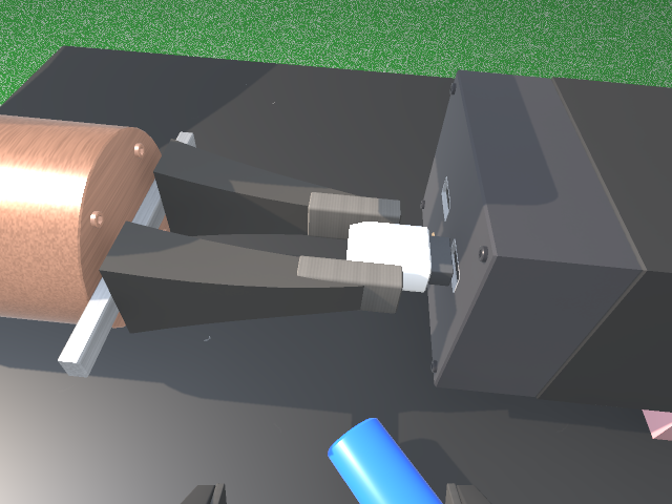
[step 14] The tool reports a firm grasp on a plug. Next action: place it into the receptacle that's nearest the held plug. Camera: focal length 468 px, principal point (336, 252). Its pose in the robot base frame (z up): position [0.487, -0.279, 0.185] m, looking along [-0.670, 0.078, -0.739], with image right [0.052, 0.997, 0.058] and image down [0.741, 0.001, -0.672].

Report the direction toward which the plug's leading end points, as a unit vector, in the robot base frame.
[0.13, 0.99, 0.00]

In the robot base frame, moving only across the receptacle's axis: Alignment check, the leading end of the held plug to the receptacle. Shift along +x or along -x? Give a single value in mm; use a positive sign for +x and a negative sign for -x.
1.3

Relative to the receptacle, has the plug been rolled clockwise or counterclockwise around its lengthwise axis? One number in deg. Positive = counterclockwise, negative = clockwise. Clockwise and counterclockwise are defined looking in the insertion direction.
0

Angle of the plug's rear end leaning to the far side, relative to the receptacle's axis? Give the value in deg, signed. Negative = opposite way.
0

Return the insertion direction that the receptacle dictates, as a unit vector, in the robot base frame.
[0.13, 0.99, 0.00]
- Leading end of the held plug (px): (449, 261)
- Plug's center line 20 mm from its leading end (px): (391, 255)
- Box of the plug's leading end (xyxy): [444, 236, 454, 286]
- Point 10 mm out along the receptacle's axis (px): (425, 262)
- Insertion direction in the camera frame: [1.00, 0.10, -0.01]
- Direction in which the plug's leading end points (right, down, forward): [1.00, 0.10, -0.01]
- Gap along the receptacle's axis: 1.7 mm
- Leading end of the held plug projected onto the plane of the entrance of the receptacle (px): (454, 261)
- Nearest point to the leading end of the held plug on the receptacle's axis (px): (449, 265)
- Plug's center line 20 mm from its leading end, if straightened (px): (391, 255)
